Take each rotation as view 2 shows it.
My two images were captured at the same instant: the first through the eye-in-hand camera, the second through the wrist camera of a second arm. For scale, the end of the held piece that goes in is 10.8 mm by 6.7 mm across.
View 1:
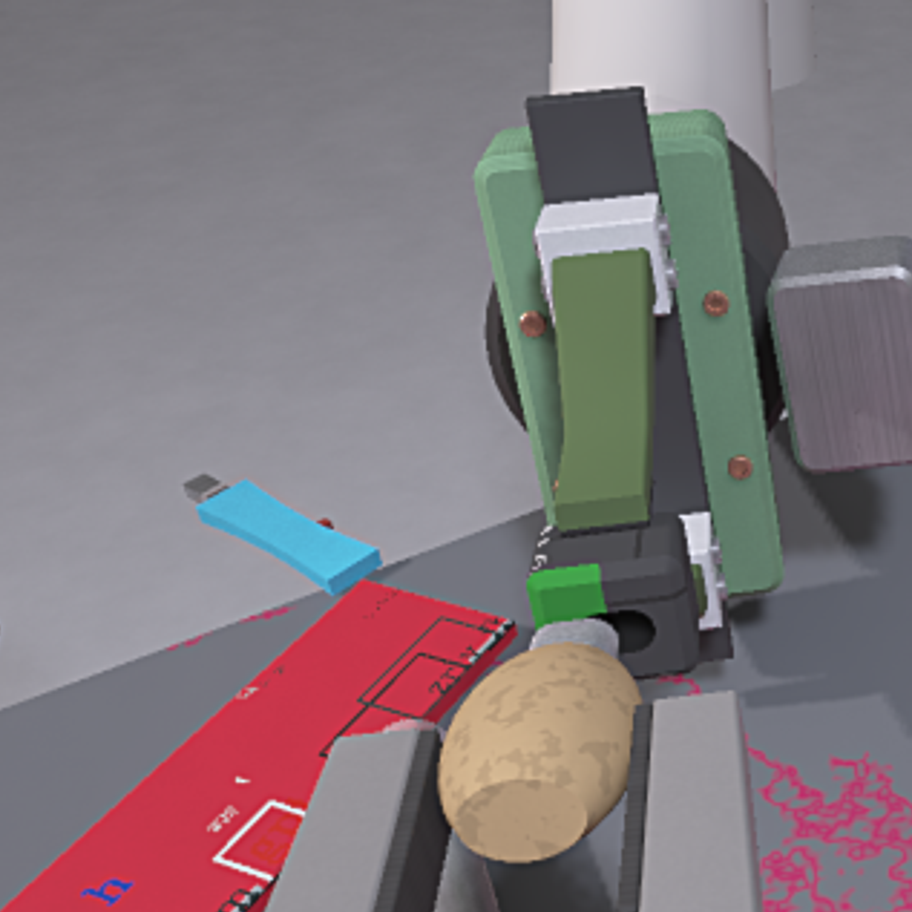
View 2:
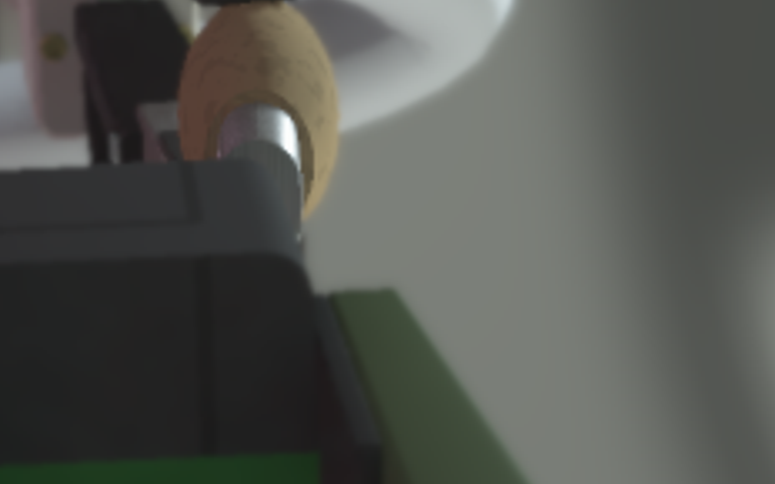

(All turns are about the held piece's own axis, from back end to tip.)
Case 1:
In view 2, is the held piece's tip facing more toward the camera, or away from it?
Toward
